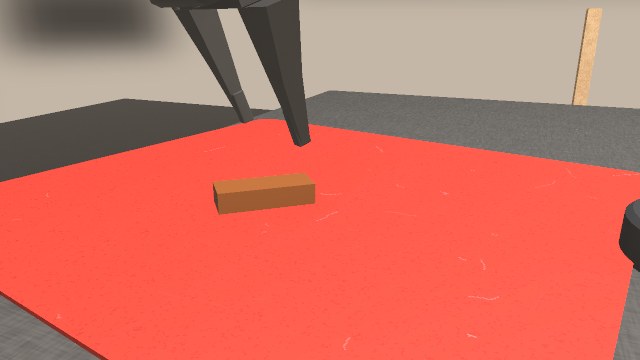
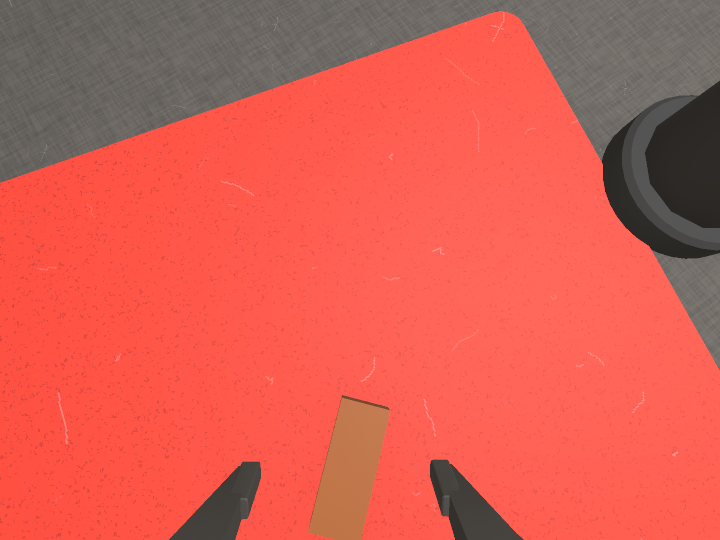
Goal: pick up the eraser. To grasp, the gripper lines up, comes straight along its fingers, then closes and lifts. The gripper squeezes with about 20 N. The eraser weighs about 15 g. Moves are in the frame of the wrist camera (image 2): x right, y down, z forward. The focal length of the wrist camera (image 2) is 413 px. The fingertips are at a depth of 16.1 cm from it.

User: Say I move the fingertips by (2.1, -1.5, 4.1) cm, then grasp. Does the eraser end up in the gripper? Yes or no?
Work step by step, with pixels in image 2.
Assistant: Open fingertips: (325, 398) and (459, 397)
Their height above the table: 0.8 cm
Way in: clear.
The fingers overlap it by 0.6 cm from their tips.
They meet a corner or a slope.
That's too steep for friction to hold.
Answer: No
